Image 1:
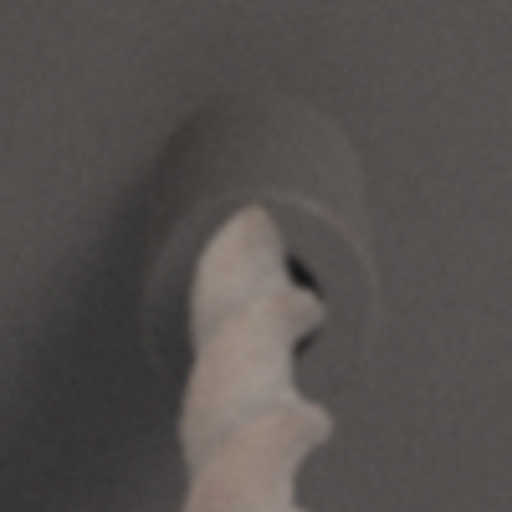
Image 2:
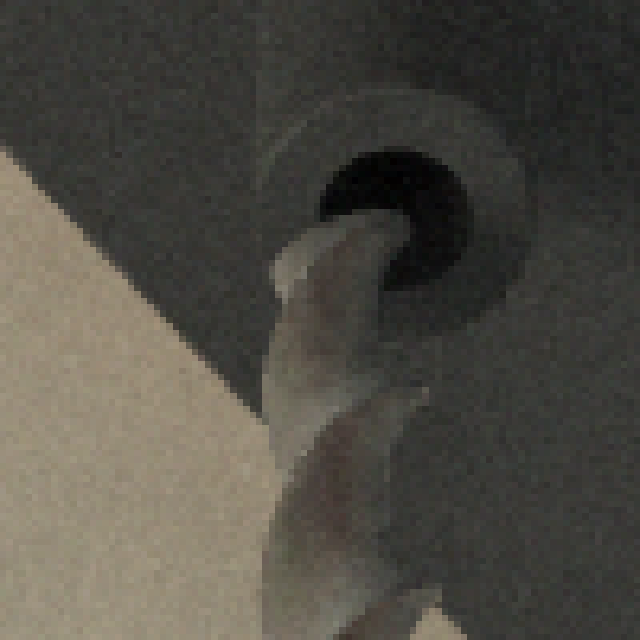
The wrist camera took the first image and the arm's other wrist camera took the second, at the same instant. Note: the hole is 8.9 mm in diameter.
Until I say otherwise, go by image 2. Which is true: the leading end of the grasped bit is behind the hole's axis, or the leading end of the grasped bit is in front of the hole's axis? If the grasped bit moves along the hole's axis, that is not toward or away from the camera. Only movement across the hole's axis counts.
behind
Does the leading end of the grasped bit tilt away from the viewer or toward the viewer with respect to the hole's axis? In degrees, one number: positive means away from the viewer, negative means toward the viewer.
0.2
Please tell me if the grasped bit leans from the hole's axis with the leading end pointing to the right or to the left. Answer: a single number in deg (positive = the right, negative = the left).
-0.4
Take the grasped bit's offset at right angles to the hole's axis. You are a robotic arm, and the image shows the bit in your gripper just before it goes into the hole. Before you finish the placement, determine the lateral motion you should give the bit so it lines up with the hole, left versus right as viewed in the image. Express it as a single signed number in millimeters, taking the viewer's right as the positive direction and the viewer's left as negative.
+3 mm
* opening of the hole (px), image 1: x=258, y=308
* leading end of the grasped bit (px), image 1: x=256, y=267
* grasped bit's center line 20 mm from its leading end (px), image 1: x=256, y=361
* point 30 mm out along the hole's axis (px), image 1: x=258, y=456
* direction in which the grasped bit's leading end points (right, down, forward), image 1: [0.00, -0.18, 0.98]
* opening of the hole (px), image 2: x=395, y=220
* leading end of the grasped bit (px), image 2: x=341, y=249
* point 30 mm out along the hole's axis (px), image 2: x=402, y=459
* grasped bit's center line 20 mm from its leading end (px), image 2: x=345, y=404
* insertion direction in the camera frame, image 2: [0.00, -0.41, 0.91]
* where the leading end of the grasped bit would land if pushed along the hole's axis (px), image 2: x=341, y=240
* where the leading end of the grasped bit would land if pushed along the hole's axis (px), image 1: x=256, y=262
